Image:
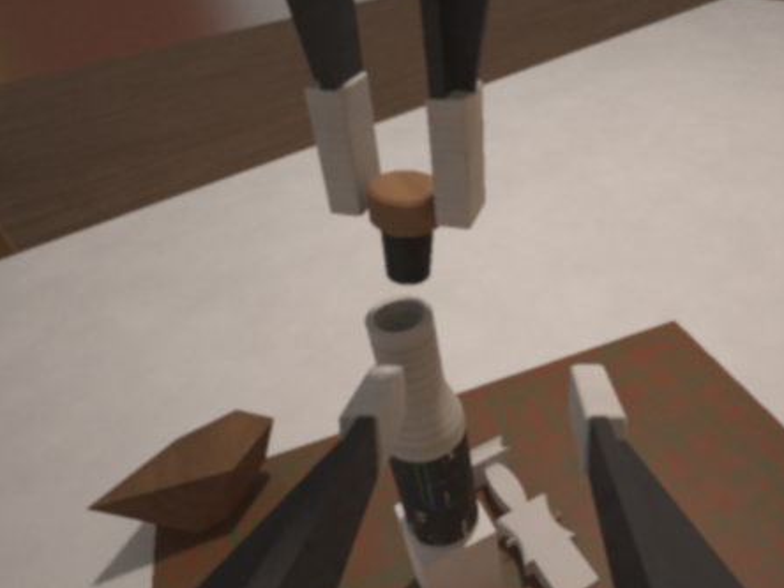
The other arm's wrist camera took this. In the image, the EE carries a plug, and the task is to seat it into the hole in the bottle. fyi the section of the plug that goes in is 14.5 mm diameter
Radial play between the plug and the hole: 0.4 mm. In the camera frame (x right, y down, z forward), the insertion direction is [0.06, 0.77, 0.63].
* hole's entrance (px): [398, 315]
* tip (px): [408, 272]
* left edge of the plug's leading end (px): [386, 274]
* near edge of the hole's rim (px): [401, 331]
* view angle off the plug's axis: 56 degrees
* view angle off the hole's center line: 52 degrees
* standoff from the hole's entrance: 12 mm
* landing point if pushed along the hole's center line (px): [414, 303]
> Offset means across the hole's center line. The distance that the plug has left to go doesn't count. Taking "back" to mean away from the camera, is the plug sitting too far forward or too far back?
too far back
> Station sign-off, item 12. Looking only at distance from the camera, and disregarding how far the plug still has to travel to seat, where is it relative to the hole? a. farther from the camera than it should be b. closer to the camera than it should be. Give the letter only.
a
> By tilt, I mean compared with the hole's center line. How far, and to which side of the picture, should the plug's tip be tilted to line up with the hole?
8° to the right
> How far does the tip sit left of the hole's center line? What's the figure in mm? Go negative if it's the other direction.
-5
